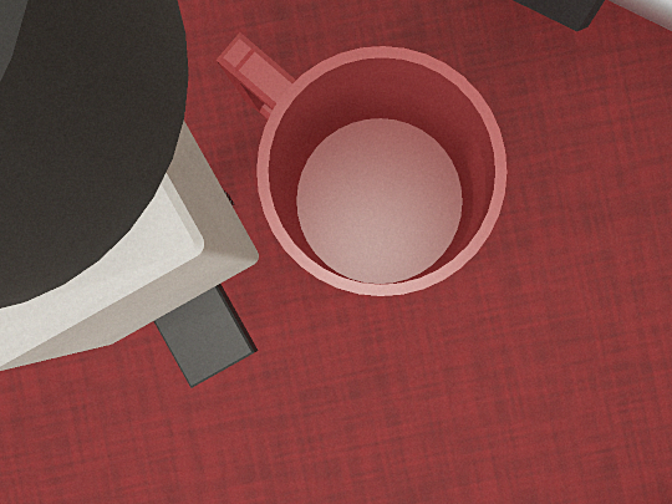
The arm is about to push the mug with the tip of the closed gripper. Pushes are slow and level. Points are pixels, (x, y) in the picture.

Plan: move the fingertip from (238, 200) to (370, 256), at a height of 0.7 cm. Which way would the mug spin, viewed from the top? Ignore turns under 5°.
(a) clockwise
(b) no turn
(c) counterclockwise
c

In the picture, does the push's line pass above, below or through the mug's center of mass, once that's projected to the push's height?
Below it

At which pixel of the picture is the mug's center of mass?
(367, 180)

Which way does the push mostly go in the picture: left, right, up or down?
right
